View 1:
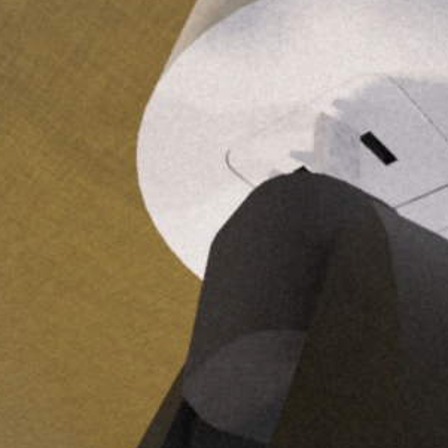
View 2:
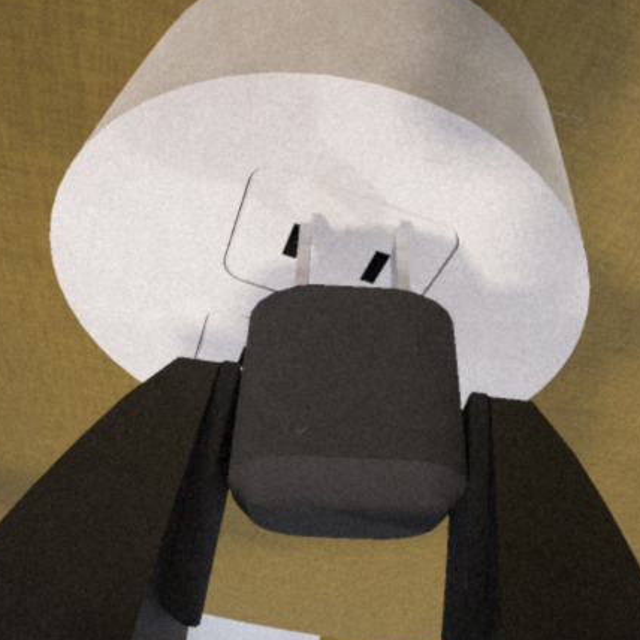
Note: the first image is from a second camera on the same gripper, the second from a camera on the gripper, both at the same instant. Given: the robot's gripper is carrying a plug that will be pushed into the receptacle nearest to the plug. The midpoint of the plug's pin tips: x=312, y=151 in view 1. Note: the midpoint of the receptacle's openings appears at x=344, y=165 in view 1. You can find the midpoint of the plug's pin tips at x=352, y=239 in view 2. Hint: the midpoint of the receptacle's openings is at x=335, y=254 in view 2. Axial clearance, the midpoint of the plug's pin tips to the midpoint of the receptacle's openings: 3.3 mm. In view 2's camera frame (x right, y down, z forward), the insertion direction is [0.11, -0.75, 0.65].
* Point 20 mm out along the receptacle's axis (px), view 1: x=331, y=276
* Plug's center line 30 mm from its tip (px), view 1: x=297, y=336
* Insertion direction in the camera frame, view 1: [0.14, -0.75, 0.64]
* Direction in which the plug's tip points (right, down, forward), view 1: [0.08, -0.72, 0.69]
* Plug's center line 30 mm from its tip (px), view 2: x=347, y=437
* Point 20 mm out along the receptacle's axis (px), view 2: x=317, y=364
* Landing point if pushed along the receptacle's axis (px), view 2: x=354, y=223
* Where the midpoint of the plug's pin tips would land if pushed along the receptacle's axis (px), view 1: x=315, y=135
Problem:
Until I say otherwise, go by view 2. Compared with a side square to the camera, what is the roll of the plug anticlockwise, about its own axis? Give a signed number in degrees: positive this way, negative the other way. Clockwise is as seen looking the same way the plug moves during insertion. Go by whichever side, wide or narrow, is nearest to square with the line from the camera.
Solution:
-3
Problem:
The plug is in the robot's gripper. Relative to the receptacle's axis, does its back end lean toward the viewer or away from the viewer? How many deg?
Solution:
Away, 1 degree
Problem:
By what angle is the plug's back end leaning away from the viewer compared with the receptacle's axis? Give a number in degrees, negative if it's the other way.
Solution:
+1
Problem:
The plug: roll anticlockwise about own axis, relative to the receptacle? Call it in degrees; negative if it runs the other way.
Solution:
+17
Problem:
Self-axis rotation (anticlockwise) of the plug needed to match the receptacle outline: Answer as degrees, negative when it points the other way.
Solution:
-17
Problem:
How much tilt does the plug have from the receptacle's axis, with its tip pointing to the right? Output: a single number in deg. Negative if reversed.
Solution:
-5
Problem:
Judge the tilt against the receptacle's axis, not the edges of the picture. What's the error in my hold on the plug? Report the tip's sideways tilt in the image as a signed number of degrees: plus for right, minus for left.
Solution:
-5°
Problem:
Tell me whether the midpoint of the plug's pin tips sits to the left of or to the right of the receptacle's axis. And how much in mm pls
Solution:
Right, 2.0 mm
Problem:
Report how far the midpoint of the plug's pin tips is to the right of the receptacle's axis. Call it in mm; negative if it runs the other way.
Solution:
+2.0
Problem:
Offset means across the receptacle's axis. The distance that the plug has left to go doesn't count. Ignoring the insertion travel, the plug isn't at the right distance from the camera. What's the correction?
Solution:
Move it farther from the camera.
